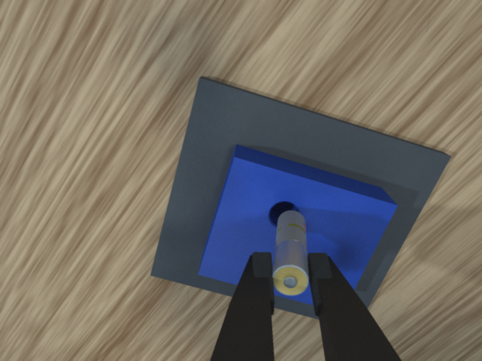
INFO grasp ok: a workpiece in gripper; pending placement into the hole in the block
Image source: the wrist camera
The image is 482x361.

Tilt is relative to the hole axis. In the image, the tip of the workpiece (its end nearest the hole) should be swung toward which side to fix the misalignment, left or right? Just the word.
left
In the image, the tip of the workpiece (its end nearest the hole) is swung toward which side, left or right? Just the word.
right
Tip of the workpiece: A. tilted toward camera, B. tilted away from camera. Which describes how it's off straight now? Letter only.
B
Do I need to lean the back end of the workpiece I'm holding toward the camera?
No.
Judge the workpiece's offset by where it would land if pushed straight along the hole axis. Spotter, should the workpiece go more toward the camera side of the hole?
Yes
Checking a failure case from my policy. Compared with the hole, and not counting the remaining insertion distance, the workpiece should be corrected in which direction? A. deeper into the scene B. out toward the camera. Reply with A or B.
B
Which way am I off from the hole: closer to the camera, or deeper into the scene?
Deeper into the scene.
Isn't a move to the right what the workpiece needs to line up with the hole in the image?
No
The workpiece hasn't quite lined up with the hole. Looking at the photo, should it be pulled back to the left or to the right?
It should be pulled back to the left.
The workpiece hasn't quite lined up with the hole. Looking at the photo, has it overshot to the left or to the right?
It has overshot to the right.
